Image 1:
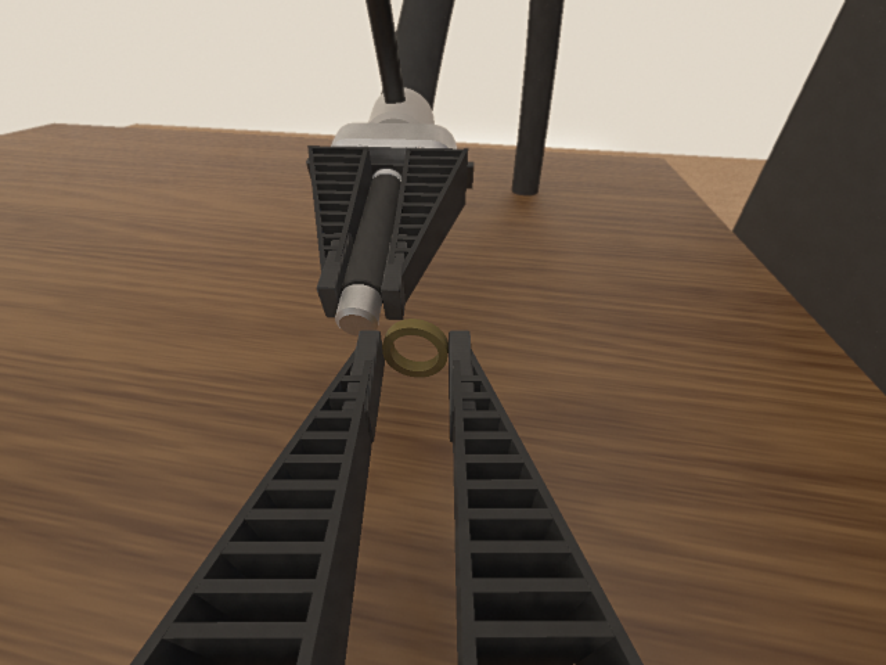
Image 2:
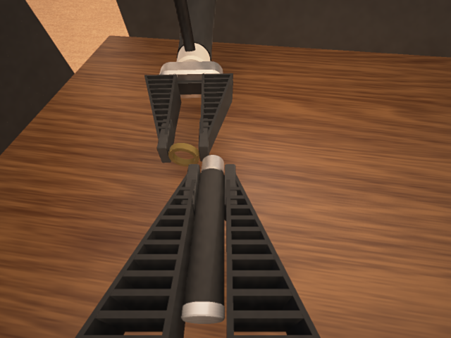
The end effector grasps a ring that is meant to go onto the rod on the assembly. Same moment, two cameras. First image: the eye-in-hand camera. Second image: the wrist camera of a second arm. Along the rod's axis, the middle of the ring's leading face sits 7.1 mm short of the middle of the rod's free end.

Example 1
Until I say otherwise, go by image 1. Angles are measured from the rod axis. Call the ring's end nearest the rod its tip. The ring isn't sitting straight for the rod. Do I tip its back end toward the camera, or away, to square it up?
Away

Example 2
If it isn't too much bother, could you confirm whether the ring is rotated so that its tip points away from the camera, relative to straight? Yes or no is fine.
Yes

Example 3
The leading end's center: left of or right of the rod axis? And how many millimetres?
Right, 26.2 mm

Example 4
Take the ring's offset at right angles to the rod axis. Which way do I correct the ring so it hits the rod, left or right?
left
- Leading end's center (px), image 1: (416, 344)
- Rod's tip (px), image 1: (355, 325)
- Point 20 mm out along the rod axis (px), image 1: (346, 365)
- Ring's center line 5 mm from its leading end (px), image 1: (414, 352)
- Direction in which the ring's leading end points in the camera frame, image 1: [0.12, -0.63, 0.77]
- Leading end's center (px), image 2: (183, 158)
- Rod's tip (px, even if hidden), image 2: (213, 161)
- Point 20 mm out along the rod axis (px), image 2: (214, 146)
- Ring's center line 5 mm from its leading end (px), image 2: (184, 153)
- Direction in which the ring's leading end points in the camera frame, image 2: [-0.08, 0.83, -0.55]
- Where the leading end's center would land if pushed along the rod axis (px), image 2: (182, 163)
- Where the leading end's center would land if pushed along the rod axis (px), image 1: (418, 331)

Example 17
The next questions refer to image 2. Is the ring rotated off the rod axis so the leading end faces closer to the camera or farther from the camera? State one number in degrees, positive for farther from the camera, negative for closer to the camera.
+13

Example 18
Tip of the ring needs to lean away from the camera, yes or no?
No
